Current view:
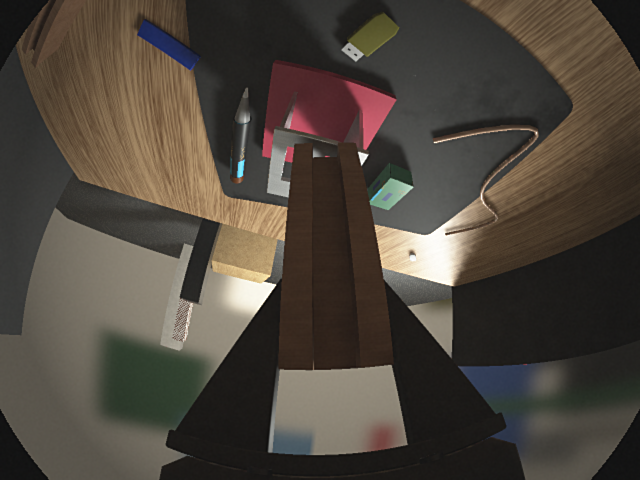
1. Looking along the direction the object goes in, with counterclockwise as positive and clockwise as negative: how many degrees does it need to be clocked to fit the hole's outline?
-16°

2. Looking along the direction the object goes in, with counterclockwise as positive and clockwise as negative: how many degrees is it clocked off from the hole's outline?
16°

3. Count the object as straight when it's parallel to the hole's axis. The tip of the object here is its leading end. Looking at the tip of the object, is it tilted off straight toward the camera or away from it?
Away

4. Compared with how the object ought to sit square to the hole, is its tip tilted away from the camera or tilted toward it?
Away from the camera

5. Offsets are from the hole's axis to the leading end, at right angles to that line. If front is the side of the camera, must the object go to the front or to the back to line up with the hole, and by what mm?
To the back, 15 mm.

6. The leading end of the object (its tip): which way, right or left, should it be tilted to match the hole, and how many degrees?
Right, 6°

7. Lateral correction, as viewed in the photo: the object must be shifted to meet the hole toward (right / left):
Left
